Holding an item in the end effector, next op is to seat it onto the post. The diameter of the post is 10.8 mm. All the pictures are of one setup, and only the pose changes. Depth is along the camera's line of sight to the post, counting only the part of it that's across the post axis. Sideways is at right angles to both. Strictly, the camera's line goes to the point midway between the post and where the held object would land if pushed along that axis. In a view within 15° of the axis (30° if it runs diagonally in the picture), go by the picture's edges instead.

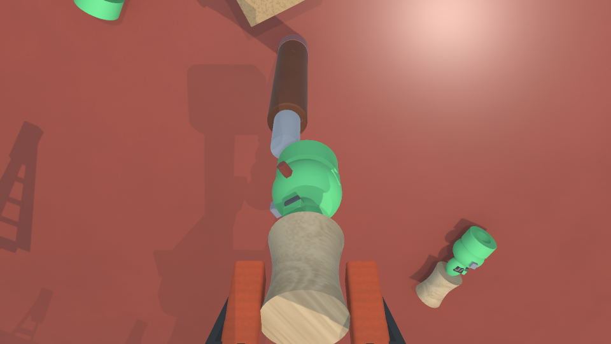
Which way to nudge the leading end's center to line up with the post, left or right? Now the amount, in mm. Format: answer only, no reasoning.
left, 8.5 mm
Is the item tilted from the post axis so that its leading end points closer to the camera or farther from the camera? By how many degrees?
0°
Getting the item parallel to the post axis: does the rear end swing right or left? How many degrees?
0°
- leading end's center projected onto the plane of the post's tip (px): [307, 156]

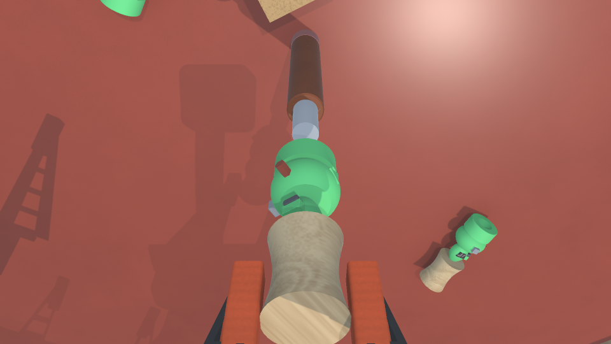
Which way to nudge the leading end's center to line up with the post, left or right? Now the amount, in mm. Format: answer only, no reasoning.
0.0 mm
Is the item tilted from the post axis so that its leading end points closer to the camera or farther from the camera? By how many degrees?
0°
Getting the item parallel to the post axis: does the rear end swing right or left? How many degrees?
0°
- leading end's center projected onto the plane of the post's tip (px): [305, 134]

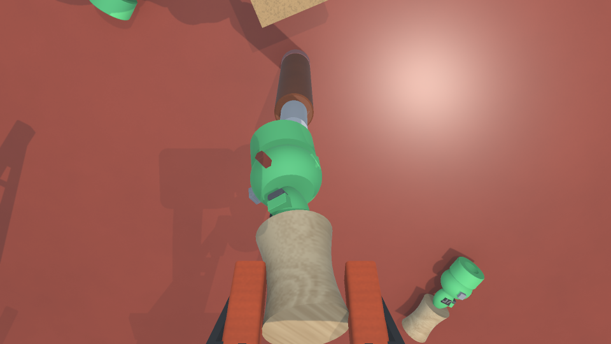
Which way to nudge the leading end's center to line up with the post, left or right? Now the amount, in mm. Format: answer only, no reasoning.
right, 3.9 mm
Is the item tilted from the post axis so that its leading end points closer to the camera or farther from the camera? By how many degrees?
closer, 18°
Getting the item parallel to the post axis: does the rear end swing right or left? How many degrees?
left, 8°
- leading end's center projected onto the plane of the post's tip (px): [282, 130]

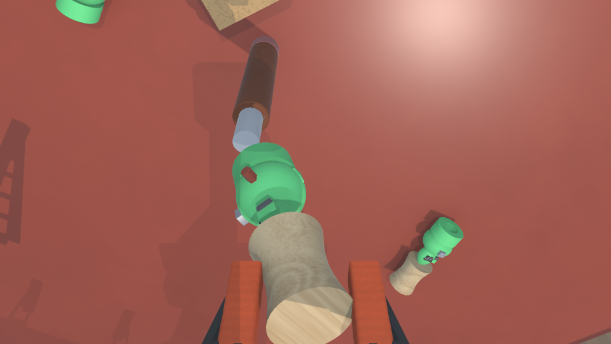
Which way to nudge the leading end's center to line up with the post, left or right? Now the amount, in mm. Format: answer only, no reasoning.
left, 7.9 mm
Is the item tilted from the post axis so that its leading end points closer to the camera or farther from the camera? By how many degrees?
farther, 4°
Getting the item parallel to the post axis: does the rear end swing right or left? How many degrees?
left, 14°
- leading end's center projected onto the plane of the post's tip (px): [267, 135]

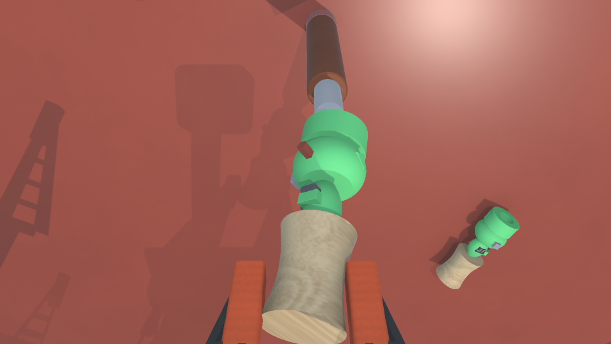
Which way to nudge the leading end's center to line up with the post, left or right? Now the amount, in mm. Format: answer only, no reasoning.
left, 1.6 mm
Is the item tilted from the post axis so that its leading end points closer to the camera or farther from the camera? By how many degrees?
closer, 14°
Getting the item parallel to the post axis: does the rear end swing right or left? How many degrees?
right, 11°
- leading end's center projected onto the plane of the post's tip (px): [333, 113]

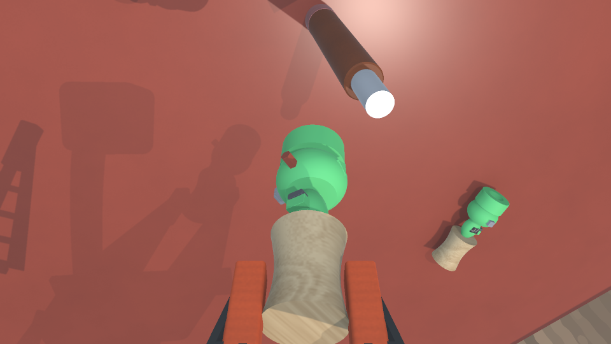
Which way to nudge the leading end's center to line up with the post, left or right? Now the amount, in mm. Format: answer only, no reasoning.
right, 28.2 mm
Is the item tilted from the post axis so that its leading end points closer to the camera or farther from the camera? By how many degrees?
closer, 1°
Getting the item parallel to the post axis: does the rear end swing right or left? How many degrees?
right, 15°
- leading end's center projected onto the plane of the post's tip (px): [309, 139]

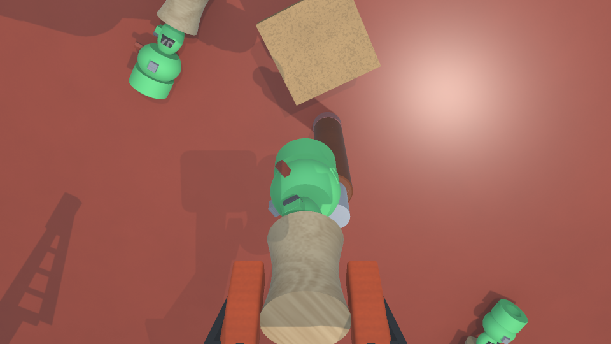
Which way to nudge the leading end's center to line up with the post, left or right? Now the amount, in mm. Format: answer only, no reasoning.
right, 10.6 mm
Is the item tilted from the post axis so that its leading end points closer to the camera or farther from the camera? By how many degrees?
closer, 10°
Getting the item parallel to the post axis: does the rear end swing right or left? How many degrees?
0°
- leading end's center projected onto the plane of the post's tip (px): [305, 161]
